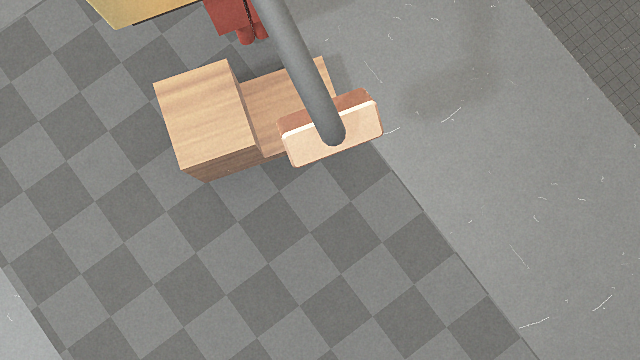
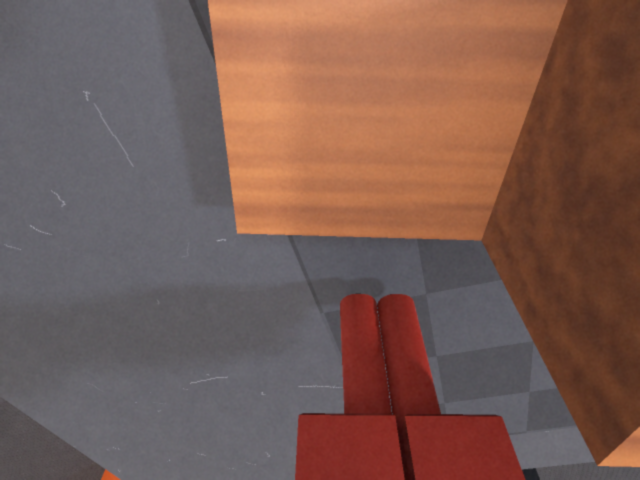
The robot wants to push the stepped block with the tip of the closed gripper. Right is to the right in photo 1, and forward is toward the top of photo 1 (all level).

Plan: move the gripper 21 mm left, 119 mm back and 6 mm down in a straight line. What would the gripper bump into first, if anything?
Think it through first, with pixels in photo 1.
Path of the gripper's tip: [254, 35] to [225, 196]
Height above the table: 8 mm to 2 mm
After 28 mm, a finger hits the stepped block at [204, 66].
Answer: The stepped block
